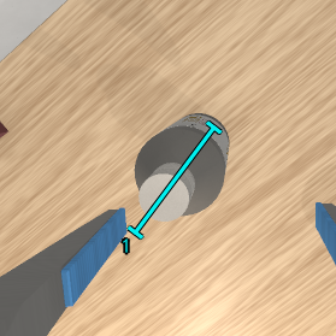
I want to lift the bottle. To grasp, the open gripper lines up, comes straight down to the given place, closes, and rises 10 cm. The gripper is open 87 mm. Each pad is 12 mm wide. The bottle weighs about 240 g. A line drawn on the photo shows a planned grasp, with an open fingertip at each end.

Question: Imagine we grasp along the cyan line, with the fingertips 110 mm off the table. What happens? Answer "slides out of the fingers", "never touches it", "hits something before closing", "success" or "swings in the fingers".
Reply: success
